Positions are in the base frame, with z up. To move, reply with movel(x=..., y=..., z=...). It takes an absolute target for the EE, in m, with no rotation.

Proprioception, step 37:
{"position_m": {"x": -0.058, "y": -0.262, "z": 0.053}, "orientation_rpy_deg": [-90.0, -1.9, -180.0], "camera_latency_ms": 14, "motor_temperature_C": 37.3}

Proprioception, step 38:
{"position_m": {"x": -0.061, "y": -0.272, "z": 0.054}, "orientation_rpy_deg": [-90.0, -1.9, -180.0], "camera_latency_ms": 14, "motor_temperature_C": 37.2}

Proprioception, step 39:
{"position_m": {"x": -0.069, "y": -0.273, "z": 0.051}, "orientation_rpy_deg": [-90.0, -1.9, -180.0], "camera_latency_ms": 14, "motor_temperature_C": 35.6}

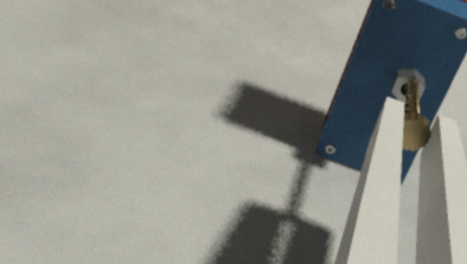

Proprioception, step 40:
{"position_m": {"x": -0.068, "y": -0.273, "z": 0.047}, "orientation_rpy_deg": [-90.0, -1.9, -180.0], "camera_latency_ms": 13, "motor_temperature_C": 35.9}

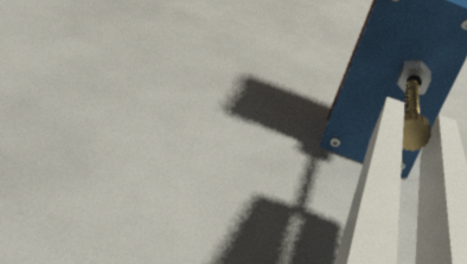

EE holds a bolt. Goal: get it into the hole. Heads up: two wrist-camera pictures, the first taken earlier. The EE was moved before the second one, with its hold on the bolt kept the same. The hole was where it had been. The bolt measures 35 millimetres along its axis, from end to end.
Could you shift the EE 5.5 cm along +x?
movel(x=-0.013, y=-0.273, z=0.047)
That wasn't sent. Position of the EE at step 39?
{"x": -0.069, "y": -0.273, "z": 0.051}
